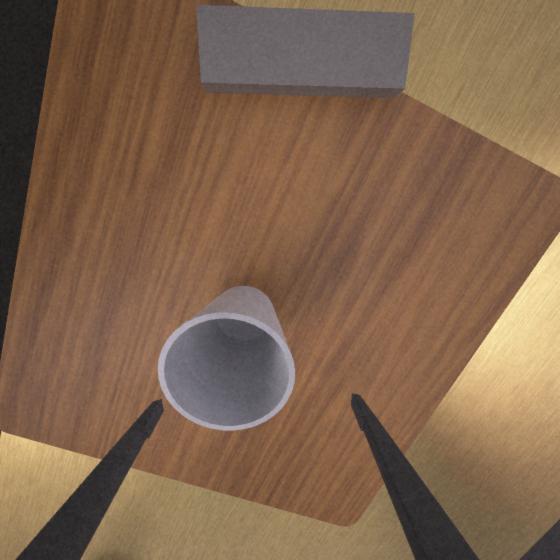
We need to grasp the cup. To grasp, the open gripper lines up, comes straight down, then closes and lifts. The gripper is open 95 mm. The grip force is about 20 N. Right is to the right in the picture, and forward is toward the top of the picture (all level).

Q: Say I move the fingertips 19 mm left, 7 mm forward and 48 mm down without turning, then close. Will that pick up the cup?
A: Yes

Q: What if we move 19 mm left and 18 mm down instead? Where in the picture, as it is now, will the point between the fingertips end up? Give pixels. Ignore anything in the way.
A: [226, 379]

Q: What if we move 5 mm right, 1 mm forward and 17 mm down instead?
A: [268, 377]
